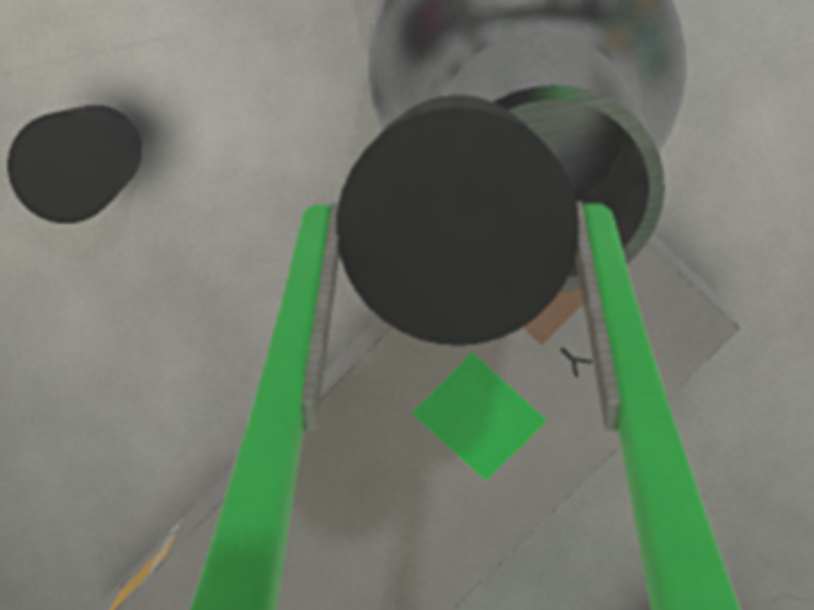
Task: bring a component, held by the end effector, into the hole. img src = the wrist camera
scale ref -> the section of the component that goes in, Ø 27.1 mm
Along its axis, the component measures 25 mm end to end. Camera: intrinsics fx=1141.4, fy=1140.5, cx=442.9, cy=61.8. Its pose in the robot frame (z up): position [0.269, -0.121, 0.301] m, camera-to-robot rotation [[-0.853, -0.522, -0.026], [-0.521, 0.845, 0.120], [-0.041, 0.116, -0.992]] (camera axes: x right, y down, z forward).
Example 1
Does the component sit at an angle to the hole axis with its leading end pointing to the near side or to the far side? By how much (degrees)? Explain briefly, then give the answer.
If it were straight, the component would be seen about 24° from end-on
It's seen about 12° from end-on
Its back end leans 24 - 12 = 12° to the near side, so its leading end points to the far side
Final answer: Far side, 12°
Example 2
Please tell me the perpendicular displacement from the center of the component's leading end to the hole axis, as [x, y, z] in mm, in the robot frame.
[-12.6, -4.8, -0.9]
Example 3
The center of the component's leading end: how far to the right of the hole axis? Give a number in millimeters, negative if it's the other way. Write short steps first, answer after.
Leading end at x=457, y=183, hole at x=551, y=192
Gap along the axis ≈ 2.6 mm
Pushed straight in, it lands at x=457, y=175
Its miss has a component of 91.5 px left
Scale that way ≈ 7.07 px/mm
Offset = 91.5 / 7.07 = 12.9 mm
Final answer: -12.9
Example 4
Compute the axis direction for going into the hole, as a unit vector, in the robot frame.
[0.13, -0.15, -0.98]
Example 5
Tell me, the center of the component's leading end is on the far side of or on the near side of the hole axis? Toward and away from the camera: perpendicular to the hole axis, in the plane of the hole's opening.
Near side
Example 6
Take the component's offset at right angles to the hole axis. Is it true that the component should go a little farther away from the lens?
Yes
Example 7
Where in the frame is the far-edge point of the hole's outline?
x=559, y=278
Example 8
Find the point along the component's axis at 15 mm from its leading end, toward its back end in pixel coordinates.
x=457, y=208
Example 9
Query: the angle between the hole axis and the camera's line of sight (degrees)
25°
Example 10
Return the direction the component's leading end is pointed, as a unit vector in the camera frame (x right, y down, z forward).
[0.01, -0.11, 0.99]
